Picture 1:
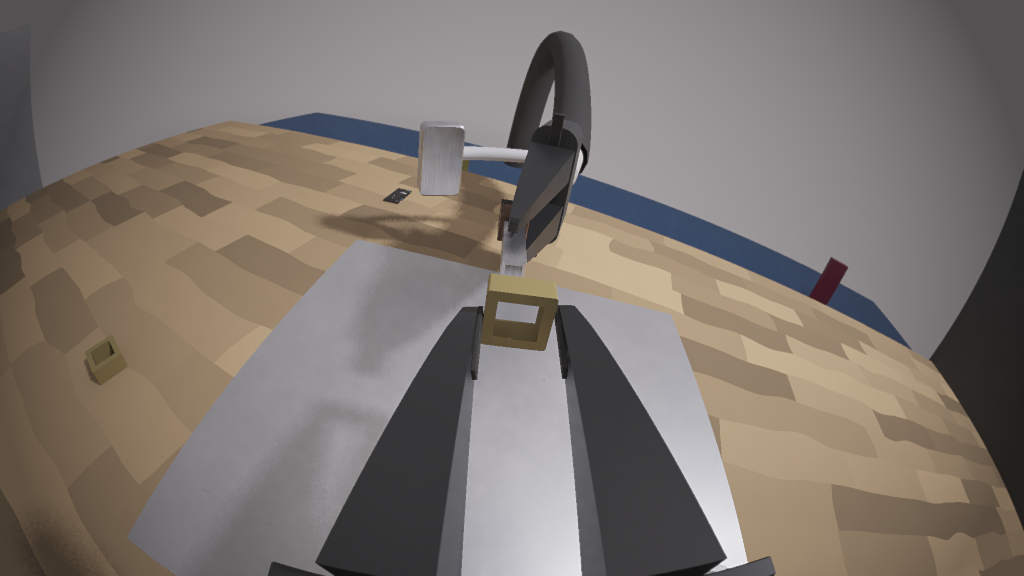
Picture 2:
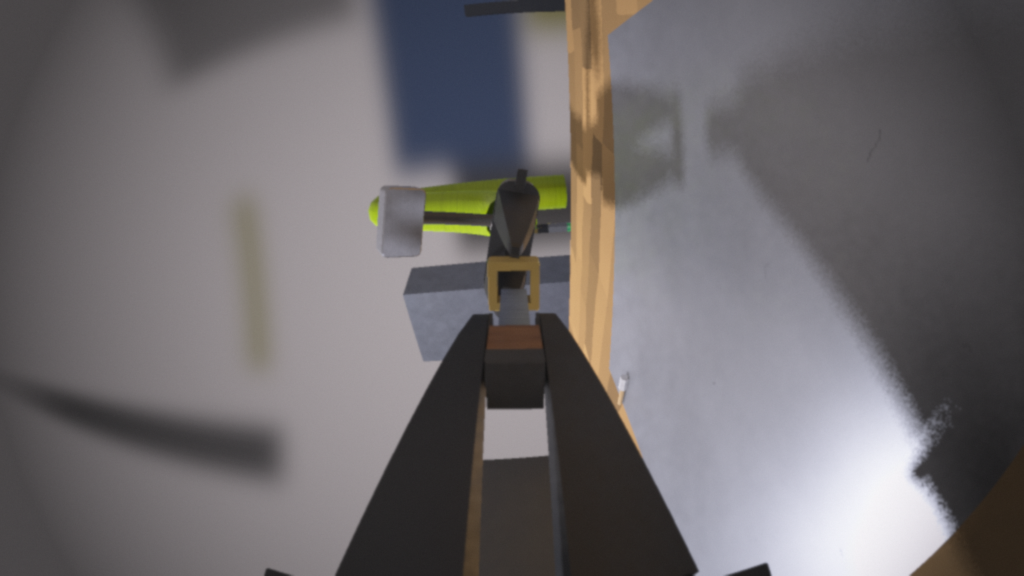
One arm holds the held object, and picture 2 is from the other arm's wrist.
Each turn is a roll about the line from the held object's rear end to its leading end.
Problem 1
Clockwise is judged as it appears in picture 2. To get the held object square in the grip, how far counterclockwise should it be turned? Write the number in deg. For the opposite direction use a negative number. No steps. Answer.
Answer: -10
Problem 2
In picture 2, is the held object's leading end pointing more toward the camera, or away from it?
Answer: toward
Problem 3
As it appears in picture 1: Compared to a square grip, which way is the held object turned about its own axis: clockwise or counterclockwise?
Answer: clockwise
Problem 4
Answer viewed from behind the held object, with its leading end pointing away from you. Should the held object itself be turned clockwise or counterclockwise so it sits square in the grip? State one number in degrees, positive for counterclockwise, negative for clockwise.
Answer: 10
